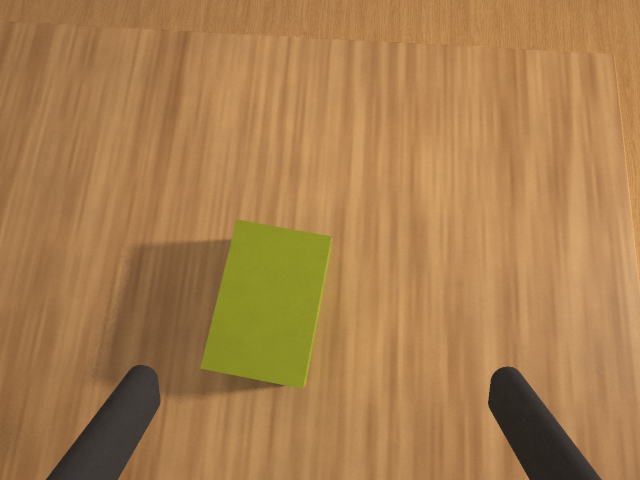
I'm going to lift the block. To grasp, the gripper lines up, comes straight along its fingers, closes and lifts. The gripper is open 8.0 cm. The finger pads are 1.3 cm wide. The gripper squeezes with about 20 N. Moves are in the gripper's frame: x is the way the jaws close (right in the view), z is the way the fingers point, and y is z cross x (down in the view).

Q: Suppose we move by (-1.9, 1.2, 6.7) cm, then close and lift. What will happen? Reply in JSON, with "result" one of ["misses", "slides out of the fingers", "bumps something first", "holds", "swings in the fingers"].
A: {"result": "misses"}
